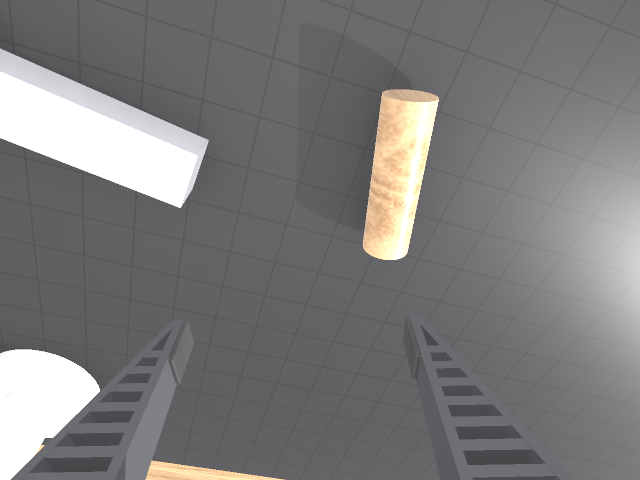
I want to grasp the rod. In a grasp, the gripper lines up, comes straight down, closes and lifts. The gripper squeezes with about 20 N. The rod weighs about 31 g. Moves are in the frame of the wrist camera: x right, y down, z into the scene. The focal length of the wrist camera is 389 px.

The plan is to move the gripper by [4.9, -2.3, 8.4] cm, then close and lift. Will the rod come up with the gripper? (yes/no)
no
